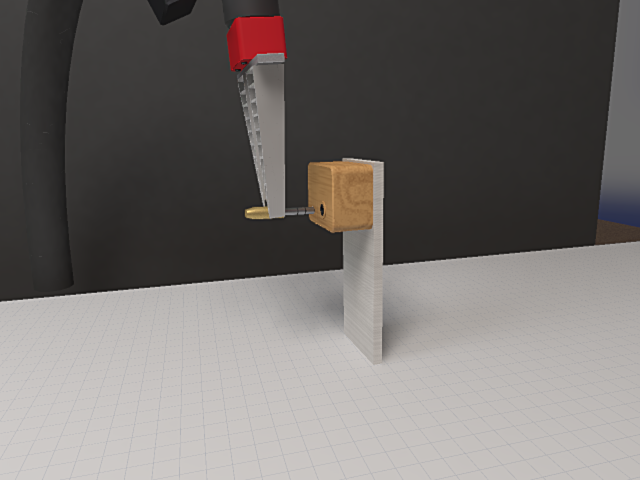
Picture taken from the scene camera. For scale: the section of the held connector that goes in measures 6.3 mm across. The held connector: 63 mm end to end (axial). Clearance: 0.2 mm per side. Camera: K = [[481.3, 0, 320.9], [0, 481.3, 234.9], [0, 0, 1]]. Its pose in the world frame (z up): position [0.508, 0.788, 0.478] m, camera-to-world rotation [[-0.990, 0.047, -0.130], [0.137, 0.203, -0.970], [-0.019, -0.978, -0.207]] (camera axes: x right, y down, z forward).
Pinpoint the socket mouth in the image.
(322, 209)
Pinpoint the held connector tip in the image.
(314, 210)
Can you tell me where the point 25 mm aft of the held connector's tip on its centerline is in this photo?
(288, 211)
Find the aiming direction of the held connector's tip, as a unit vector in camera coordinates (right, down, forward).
[0.91, -0.07, 0.42]
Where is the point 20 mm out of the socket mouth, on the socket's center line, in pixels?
(300, 211)
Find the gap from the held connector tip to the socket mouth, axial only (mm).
6.9
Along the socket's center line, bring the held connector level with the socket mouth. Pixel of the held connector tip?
(321, 209)
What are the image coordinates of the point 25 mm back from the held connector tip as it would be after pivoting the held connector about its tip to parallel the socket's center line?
(287, 212)
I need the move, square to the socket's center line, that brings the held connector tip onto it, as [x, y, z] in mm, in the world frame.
[-0.3, 1.9, 0.0]
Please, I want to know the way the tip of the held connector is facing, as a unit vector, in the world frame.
[-0.96, -0.29, -0.04]
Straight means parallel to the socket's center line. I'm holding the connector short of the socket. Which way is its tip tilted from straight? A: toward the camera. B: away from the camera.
B
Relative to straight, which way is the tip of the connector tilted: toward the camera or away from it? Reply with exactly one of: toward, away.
away
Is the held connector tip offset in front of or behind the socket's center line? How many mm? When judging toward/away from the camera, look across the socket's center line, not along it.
Unclear from this view: probably between 2.0 mm in front and 11.0 mm behind. I'd look again from closer, or from another side.
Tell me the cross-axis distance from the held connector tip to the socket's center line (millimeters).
1.9
